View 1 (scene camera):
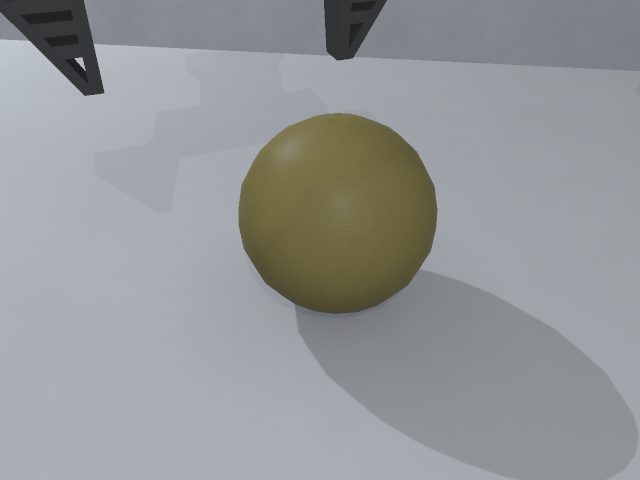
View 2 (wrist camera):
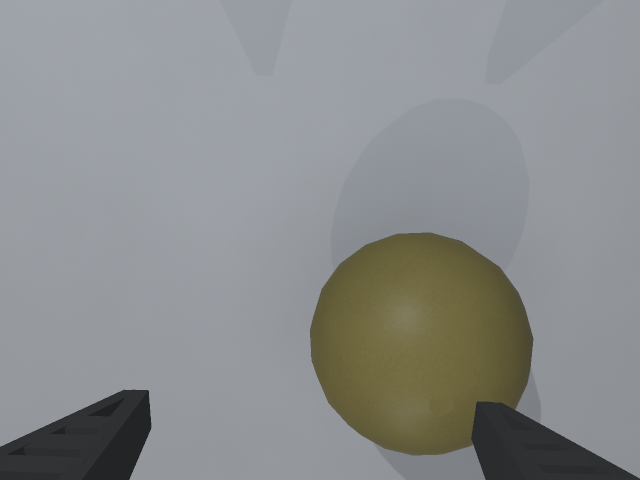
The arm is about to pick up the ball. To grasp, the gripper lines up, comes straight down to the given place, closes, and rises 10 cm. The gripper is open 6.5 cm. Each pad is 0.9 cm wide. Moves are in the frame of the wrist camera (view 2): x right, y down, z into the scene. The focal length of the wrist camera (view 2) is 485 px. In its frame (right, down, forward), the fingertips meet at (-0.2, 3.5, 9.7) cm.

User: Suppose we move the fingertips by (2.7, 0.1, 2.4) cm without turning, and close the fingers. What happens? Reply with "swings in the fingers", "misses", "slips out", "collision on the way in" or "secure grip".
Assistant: slips out

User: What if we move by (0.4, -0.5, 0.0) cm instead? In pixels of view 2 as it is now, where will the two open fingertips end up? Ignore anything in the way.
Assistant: (168, 386) and (491, 397)

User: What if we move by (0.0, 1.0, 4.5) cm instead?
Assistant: (204, 388) and (424, 396)
